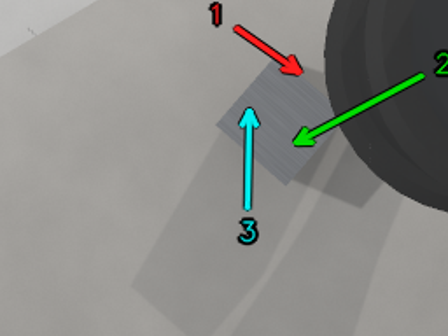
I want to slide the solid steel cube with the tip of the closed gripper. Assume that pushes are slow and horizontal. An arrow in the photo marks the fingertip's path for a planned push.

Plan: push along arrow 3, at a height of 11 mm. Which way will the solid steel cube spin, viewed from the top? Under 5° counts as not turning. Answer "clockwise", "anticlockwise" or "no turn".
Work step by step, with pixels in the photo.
The push goes from (247, 207) to (249, 111).
In the photo, it goes mostly up.
The center of mass is at (283, 119).
The push's line passes left of the center of mass.
Pushing up, left of the center of mass, turns it clockwise.
Answer: clockwise
